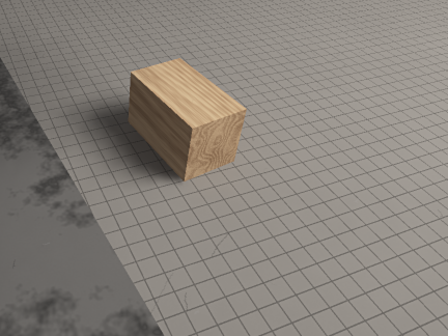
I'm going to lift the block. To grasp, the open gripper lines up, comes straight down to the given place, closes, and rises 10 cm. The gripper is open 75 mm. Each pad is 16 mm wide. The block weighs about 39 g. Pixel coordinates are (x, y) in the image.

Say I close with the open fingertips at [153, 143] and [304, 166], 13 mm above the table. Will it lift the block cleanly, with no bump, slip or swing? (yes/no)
no
